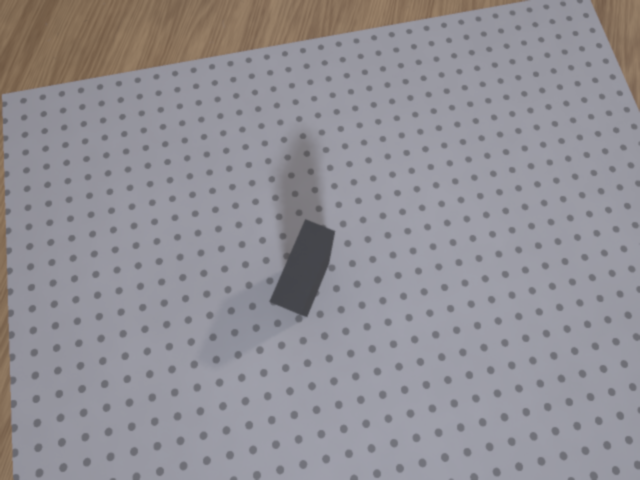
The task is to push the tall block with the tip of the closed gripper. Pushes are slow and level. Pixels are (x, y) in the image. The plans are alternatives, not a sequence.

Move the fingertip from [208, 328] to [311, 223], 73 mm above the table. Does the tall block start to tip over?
Yes

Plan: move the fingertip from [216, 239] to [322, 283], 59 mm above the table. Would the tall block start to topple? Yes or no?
Yes
